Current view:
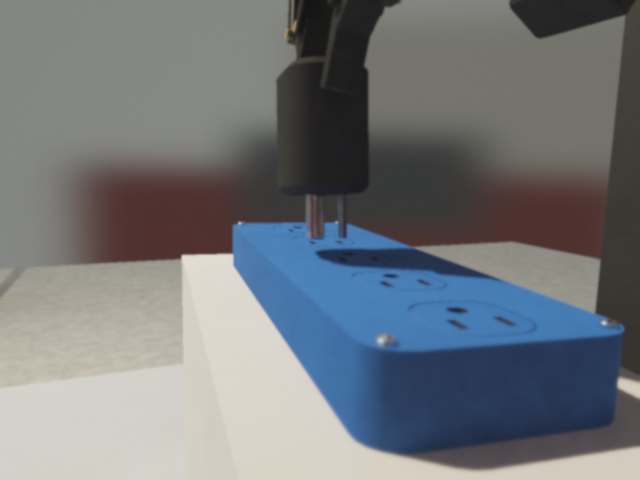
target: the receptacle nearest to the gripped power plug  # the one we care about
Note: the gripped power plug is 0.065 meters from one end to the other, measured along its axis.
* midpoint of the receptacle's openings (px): (353, 256)
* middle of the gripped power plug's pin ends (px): (322, 238)
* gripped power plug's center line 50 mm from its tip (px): (321, 108)
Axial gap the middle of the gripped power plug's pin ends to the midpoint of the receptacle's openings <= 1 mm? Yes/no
no
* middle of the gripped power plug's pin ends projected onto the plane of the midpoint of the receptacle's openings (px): (322, 254)
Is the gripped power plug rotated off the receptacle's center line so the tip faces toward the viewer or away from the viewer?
toward
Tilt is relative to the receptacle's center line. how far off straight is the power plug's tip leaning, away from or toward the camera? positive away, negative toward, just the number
-5°
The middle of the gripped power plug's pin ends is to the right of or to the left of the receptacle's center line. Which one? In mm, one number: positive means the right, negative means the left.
-12.2
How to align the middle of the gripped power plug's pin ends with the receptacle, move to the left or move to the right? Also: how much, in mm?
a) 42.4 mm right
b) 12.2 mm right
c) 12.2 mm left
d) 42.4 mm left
b
